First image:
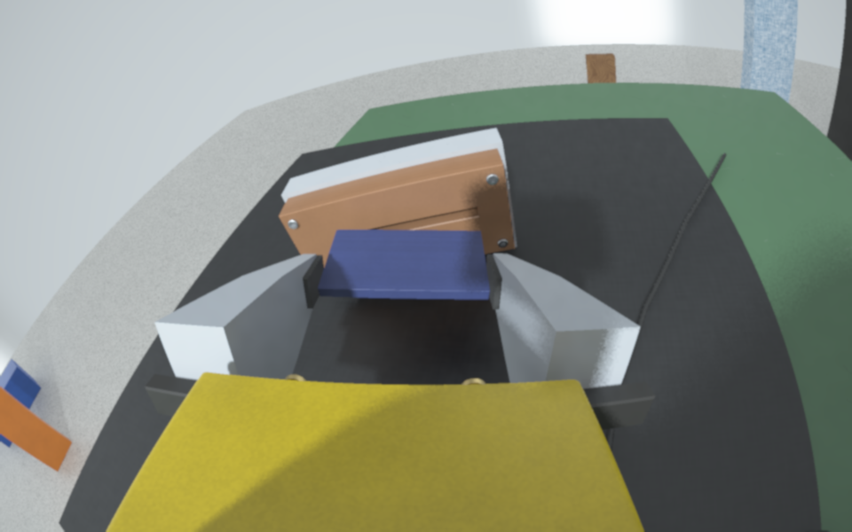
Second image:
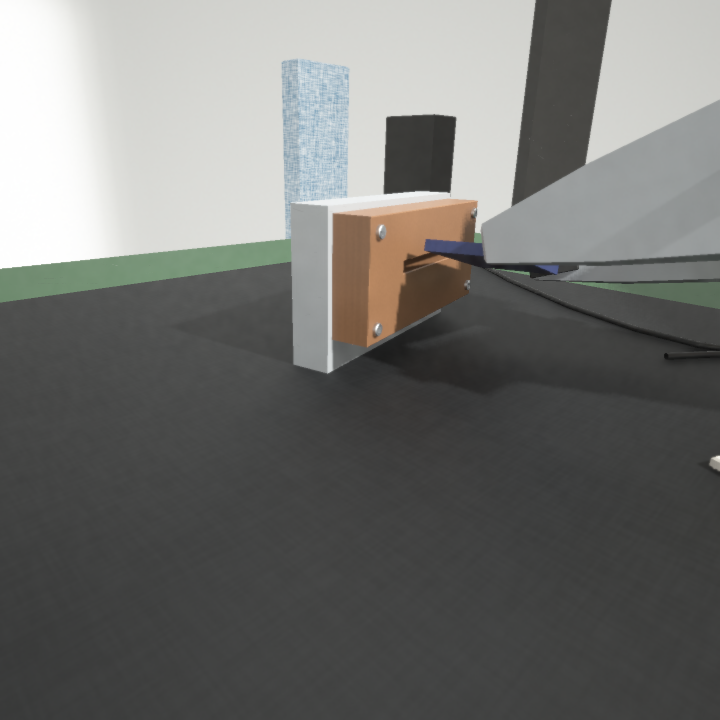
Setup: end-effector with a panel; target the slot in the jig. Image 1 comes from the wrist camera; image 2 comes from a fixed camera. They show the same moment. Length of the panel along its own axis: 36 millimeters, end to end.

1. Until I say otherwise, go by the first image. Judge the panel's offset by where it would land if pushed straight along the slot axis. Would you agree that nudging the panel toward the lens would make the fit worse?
Yes
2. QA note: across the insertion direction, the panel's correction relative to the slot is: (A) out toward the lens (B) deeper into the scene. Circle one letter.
B
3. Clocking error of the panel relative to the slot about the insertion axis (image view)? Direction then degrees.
CW 14.2 deg
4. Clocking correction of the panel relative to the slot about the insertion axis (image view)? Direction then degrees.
CCW 14.2 deg
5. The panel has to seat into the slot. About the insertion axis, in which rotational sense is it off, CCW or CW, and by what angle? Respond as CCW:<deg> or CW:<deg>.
CW:14.2
